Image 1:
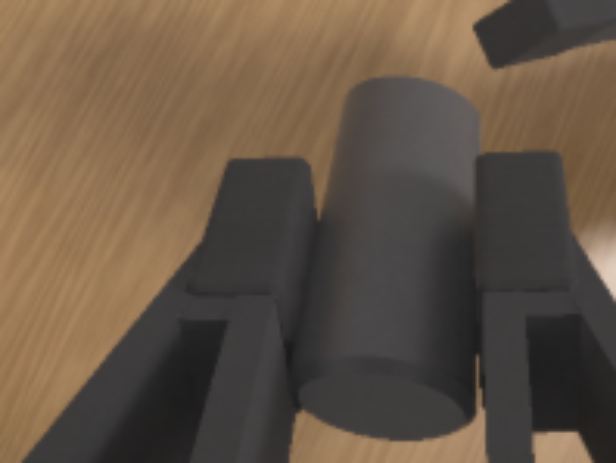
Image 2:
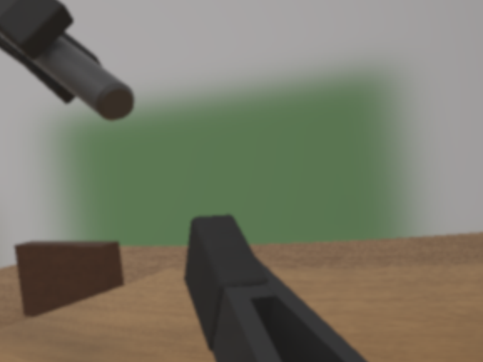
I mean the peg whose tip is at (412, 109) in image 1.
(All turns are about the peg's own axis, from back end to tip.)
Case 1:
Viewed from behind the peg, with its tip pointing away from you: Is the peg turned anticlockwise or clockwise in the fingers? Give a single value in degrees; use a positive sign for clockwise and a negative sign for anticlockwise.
14
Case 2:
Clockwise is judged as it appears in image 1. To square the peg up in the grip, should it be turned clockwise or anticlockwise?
anticlockwise
